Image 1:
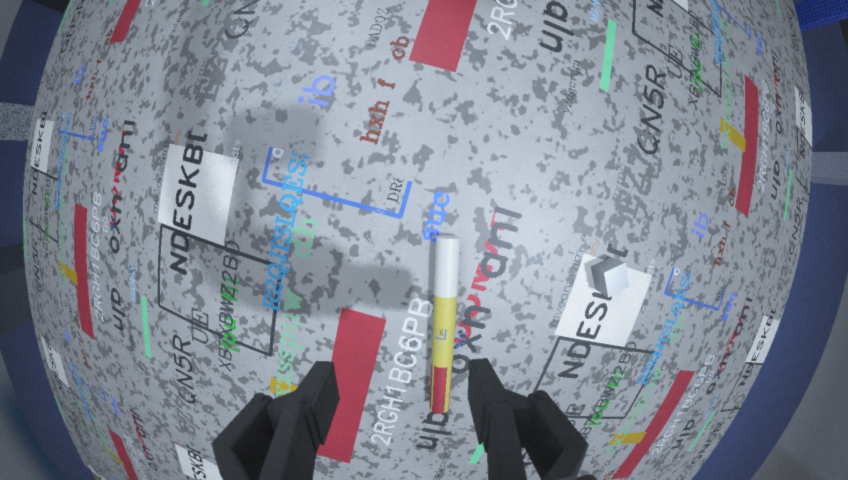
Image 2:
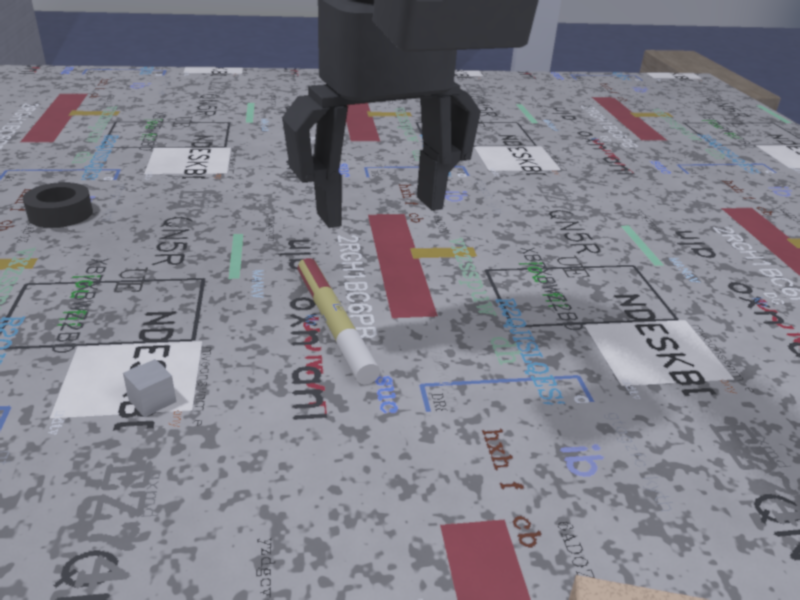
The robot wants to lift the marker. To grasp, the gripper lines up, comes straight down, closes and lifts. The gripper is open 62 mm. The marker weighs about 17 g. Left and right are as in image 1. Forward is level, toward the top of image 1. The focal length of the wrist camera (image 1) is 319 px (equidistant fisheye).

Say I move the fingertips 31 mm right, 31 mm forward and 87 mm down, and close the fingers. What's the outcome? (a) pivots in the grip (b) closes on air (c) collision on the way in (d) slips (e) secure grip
e

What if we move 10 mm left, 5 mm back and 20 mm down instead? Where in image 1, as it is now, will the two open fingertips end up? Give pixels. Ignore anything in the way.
[327, 366] and [442, 366]

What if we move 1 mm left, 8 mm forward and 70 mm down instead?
[358, 311] and [451, 309]

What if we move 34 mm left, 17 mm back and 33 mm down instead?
[299, 370] and [400, 373]

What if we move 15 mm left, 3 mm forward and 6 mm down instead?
[310, 366] and [435, 367]

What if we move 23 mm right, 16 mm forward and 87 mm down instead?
[395, 294] and [482, 290]

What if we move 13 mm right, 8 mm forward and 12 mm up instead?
[357, 382] and [502, 377]

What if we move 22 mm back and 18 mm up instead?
[335, 437] and [470, 436]
